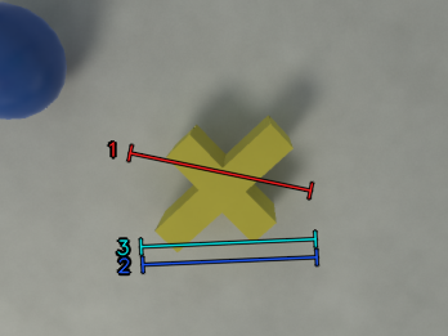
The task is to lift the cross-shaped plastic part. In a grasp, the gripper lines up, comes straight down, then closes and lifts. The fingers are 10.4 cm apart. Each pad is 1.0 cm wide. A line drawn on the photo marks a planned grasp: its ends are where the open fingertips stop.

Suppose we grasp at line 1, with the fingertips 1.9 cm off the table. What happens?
It's held firmly, and lifts cleanly.
